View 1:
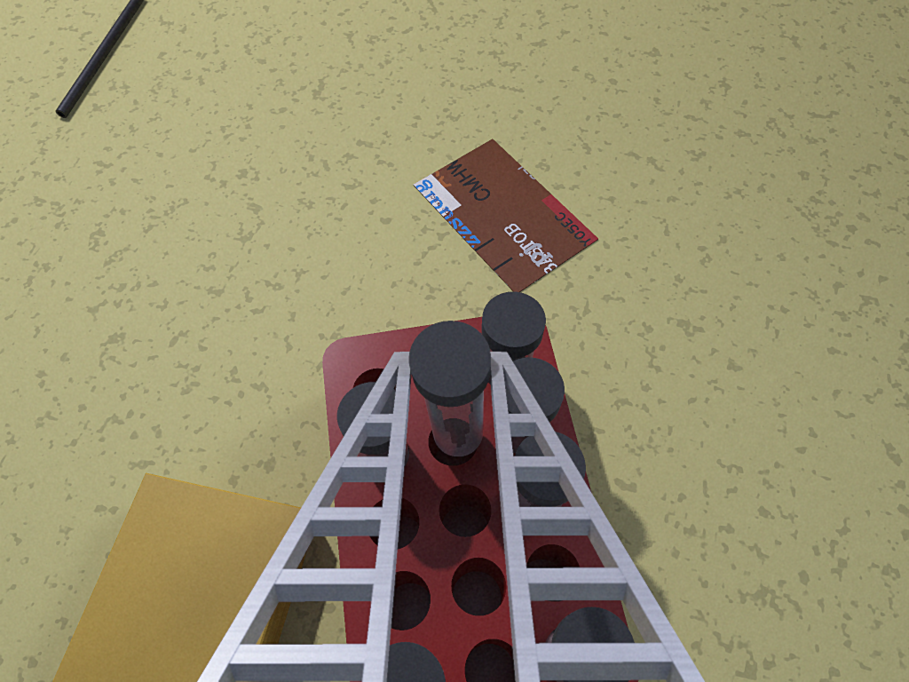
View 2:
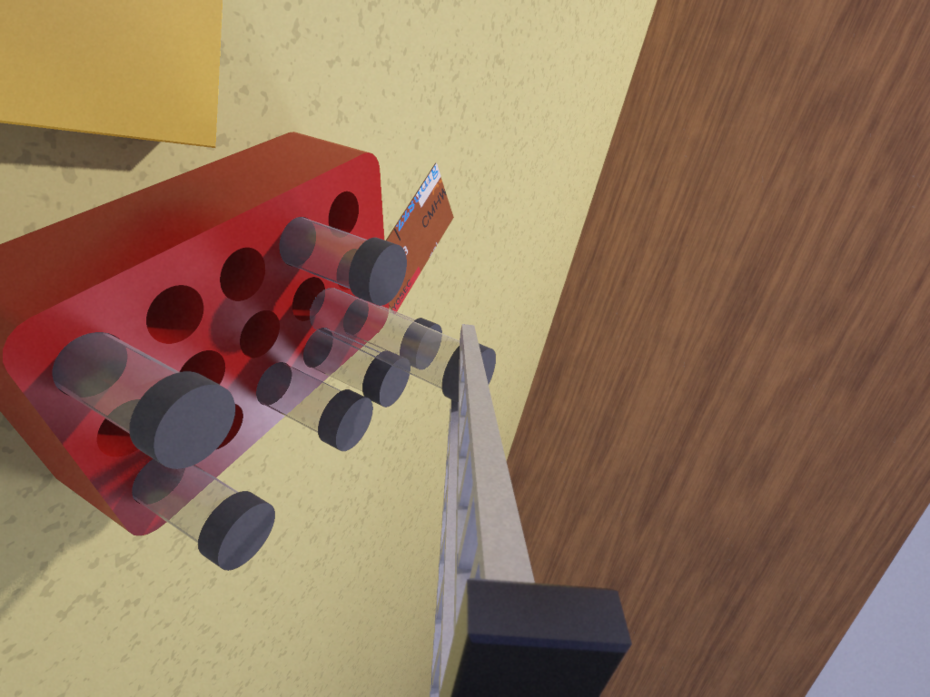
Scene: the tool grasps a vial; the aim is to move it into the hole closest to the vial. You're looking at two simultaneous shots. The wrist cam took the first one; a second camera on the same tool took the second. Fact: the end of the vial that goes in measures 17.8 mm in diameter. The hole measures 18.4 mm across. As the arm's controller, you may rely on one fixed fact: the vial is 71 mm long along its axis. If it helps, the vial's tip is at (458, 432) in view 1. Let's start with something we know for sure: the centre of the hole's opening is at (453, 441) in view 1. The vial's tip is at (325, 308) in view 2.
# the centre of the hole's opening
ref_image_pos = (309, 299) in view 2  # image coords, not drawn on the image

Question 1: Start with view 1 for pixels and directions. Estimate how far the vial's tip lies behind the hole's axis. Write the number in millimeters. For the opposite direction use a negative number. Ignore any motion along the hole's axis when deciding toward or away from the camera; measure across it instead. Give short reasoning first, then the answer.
View 1: tip at (458, 432), hole at (453, 441)
View 2: tip at (325, 308), hole at (309, 299)
Let g be the gap along the axis, d the offset away from view 1's camera, and s the offset to the right in view 1
s ≈ 2.0 mm
In view 1 it looks 3.1 mm out along the axis: 0.32 g + 0.95 d - 0.01 s = 3.1
In view 2 it looks 6.8 mm out along the axis: 0.79 g + 0.48 d + 0.37 s = 6.8
Solving: g = 7.1 mm, d = 0.9 mm
=> +0.9
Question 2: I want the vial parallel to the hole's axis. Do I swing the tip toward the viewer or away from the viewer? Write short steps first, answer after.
If it were straight, the vial would be seen about 20° from end-on
It's seen about 16° from end-on
Its rear end leans 20 - 16 = 4° toward the viewer, so its tip points away from the viewer
=> toward
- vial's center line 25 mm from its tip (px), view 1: (455, 411)
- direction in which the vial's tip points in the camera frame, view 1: [0.04, 0.40, 0.92]
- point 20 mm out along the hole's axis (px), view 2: (349, 316)
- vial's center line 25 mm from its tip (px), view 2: (374, 330)
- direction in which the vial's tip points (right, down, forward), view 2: [-0.84, -0.36, 0.41]
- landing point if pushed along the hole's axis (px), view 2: (311, 302)
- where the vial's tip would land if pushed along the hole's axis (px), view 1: (458, 439)
